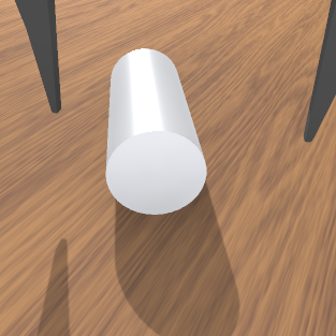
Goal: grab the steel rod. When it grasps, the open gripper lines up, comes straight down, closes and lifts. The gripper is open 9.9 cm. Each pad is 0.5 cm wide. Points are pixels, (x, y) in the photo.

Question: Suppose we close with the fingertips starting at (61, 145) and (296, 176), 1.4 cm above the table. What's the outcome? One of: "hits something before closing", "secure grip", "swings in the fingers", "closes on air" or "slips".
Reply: swings in the fingers
